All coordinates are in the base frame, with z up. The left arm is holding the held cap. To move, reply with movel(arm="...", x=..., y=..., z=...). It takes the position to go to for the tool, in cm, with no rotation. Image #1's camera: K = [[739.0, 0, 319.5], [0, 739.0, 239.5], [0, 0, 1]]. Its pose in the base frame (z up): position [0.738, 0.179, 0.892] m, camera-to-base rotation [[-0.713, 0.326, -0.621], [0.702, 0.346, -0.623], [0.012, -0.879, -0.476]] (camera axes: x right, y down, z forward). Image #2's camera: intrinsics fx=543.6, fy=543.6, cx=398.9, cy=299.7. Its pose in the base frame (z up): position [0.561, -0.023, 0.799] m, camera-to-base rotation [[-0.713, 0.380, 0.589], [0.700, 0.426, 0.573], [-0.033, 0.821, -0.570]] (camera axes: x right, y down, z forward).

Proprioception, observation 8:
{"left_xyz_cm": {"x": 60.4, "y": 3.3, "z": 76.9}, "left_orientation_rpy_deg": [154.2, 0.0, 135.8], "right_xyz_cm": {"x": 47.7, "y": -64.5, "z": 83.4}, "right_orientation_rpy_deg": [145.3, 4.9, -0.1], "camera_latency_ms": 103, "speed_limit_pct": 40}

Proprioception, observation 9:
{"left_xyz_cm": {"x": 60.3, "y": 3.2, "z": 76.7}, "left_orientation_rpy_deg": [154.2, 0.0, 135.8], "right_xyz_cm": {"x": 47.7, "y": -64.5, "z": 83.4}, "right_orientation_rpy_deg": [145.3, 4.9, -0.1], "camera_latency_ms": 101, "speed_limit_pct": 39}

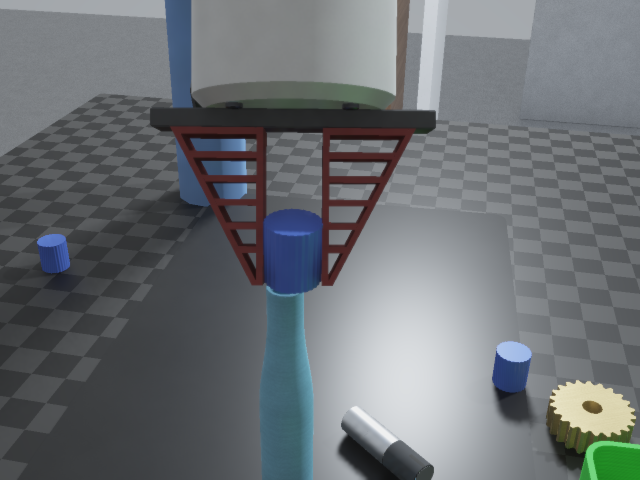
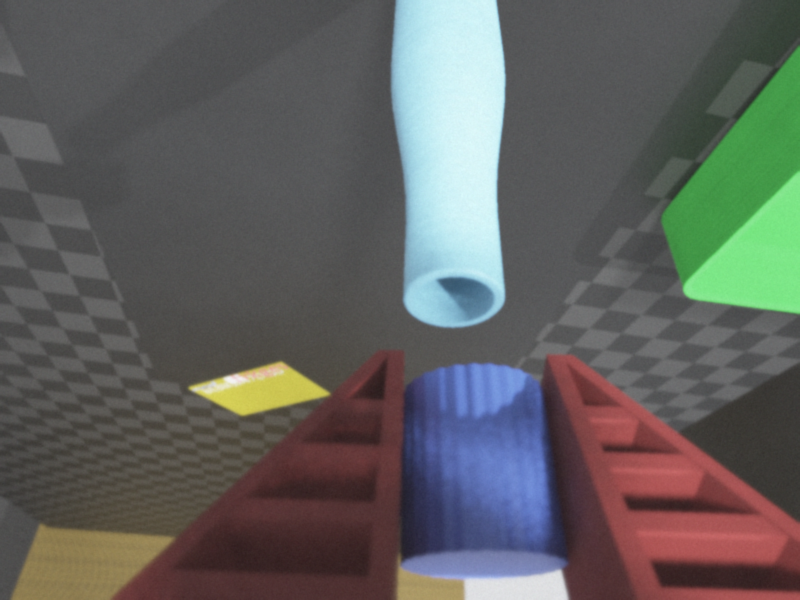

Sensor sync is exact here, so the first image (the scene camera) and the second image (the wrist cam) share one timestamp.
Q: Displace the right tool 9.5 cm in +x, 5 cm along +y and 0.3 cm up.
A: movel(arm="right", x=57.2, y=-59.5, z=83.7)
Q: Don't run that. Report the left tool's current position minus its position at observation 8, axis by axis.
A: {"x": -0.1, "y": -0.1, "z": -0.2}
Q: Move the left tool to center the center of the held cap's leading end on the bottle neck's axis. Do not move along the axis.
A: movel(arm="left", x=59.9, y=2.3, z=76.7)
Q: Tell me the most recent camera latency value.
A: 101 ms
